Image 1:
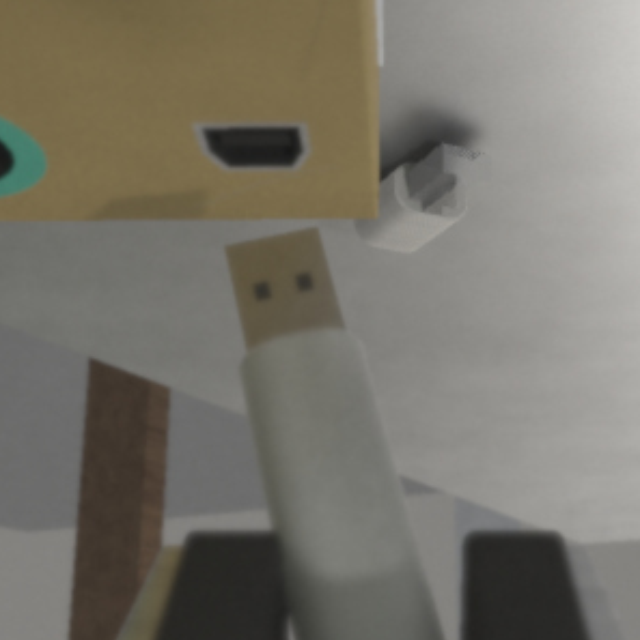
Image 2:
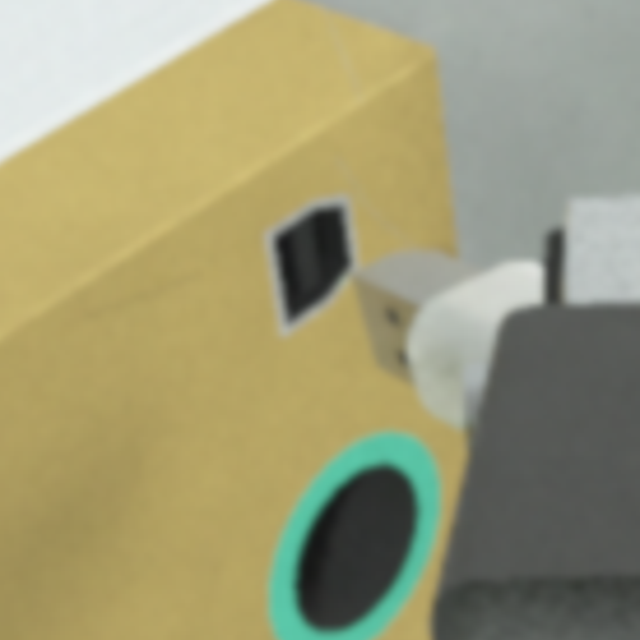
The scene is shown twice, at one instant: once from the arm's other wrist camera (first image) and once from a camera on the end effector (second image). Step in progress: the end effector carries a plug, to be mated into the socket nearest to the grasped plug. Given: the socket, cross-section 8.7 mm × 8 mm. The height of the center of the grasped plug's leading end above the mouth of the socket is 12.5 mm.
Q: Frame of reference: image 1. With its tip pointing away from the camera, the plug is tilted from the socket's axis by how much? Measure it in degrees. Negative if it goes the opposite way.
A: +18
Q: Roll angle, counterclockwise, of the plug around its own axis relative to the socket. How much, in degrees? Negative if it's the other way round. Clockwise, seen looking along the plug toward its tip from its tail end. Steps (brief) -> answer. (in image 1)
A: Across its tip, its midline runs from [230, 270] to [320, 251]
Matched to the socket, that would run from [230, 271] to [320, 251]
So it's rolled about 1° clockwise
Answer: -1
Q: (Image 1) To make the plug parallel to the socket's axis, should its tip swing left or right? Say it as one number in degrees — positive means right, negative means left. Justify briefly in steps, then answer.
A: Tip at [275, 261]
30 mm back along its center line: [351, 572]
If it were straight, that would be at [265, 611]
The difference has a component of 80.0 px right
At about 13.09 px/mm, that's 80.0 / 13.09 = 6.1 mm
Its tail end leans asin(6.1 / 30) = 12° that way, so its tip points left
Answer: +12
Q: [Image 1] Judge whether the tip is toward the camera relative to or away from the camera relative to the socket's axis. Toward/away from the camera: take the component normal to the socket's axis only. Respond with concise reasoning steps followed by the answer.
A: Image 1: tip at [275, 261], socket at [255, 147]
Image 2: tip at [402, 300], socket at [313, 258]
Let g be the gap along the axis, d the offset away from image 1's camera, and s the offset to the right in image 1
s ≈ 2.1 mm
In image 1 it looks 9.6 mm out along the axis: 0.89 g + 0.45 d = 9.6
In image 2 it looks 0.3 mm across the axis (down is positive): -0.61 d - 0.79 s = 0.3
Solving: g = 12.4 mm, d = -3.2 mm
Answer: toward
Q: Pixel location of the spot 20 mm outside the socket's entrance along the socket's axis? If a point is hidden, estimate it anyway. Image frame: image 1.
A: [248, 353]
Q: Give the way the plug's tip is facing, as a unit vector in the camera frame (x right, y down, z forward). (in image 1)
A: [-0.24, -0.81, 0.53]
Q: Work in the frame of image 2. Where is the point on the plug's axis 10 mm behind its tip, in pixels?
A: [469, 332]
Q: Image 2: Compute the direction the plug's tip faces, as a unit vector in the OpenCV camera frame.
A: [-0.52, -0.27, 0.81]
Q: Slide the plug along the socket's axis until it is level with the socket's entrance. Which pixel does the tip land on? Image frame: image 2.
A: [284, 250]
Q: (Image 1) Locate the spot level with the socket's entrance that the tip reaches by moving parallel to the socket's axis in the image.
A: [279, 131]
